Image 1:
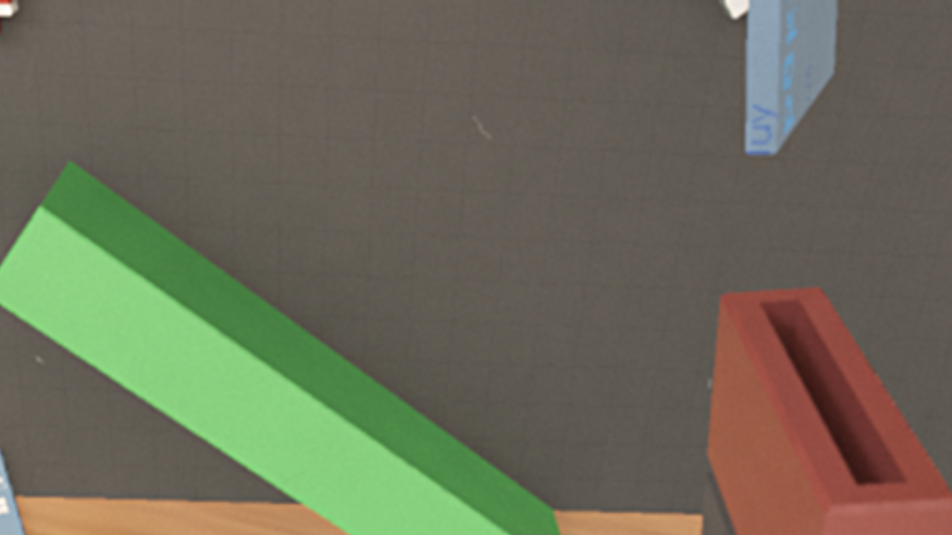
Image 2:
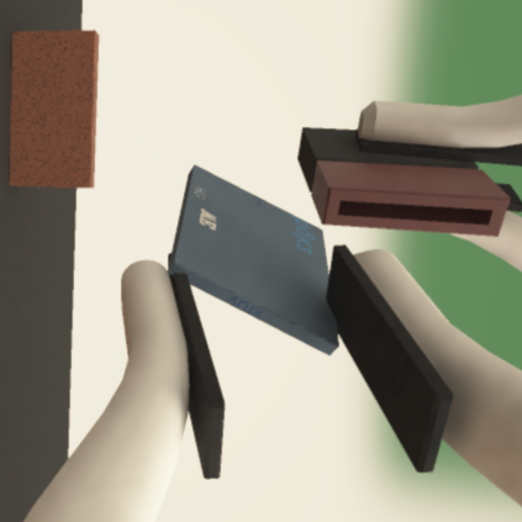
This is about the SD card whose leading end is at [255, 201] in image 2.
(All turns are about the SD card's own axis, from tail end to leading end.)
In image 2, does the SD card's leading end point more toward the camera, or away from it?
away

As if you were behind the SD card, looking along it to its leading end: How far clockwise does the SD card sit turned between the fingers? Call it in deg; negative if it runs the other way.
27

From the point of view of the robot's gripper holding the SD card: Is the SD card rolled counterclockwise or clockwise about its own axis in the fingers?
clockwise

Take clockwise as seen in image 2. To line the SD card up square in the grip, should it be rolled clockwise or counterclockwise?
counterclockwise
